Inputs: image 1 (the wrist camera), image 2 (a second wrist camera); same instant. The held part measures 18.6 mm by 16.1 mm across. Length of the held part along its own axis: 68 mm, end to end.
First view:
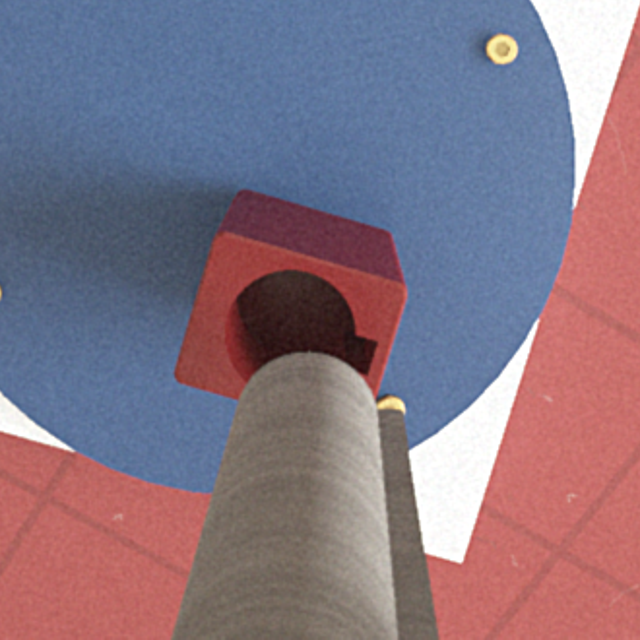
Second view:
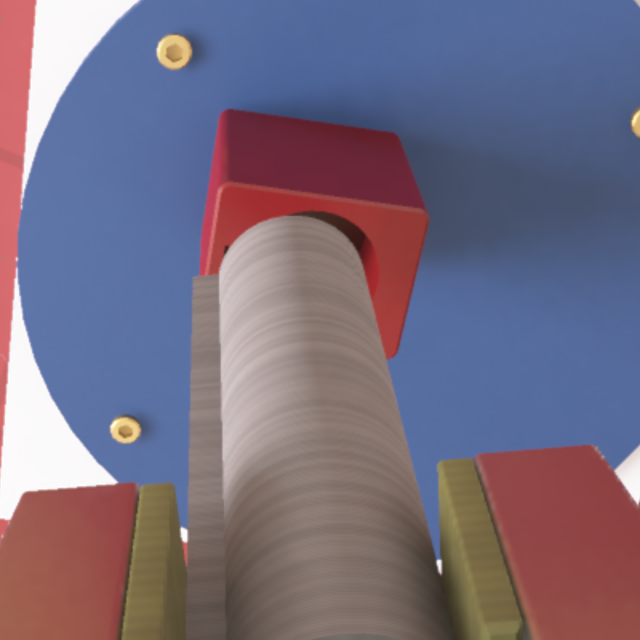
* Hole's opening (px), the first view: (290, 334)
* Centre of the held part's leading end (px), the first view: (306, 423)
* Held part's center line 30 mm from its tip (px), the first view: (293, 568)
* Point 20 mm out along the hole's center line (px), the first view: (282, 396)
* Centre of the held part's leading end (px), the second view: (291, 284)
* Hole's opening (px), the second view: (310, 275)
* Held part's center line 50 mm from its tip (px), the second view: (327, 559)
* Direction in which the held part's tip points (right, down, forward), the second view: [0.00, -0.51, 0.86]
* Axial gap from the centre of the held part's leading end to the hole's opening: 14.2 mm
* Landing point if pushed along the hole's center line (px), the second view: (285, 236)
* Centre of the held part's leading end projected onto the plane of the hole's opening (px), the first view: (309, 376)
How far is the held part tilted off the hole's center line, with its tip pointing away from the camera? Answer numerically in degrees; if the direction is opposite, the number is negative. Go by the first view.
1
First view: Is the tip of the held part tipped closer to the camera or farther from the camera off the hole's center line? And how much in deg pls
Farther, 1°
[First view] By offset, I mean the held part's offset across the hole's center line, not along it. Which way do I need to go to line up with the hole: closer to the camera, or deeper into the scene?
Closer to the camera.
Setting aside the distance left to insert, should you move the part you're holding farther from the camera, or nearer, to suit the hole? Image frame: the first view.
Nearer
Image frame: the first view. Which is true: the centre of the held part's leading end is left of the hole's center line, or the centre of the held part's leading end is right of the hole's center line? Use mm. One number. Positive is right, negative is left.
2.9
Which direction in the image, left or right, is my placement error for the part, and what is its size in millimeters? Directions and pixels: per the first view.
Right, 2.9 mm
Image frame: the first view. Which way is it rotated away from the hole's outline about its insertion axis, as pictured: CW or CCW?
CCW
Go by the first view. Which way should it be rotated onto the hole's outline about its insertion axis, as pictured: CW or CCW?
CW
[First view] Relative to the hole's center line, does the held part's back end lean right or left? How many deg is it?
Left, 1°
